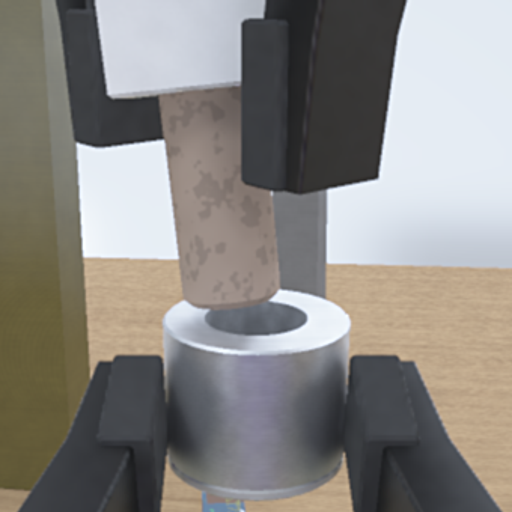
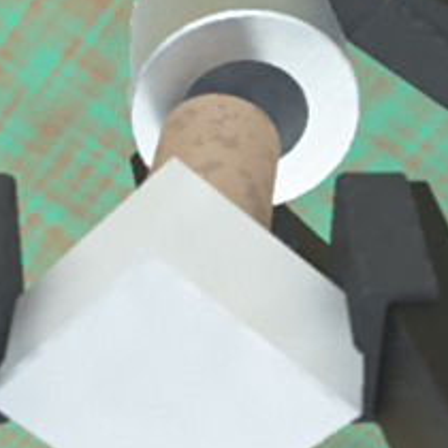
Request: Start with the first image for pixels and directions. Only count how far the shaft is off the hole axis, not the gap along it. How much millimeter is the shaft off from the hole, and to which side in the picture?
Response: 3.7 mm to the left
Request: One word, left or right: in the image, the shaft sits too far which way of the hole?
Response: left
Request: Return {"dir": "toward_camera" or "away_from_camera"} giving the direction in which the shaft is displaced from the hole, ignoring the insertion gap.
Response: {"dir": "away_from_camera"}
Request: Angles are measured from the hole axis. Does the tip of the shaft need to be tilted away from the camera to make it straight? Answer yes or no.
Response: yes
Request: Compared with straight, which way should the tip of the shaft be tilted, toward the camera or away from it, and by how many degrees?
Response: Away from the camera, 7°
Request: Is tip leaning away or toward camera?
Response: toward
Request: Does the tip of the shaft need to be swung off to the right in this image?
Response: No.
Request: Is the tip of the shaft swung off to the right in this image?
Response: Yes.
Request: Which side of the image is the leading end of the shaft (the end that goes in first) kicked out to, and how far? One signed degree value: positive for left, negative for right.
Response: -6°
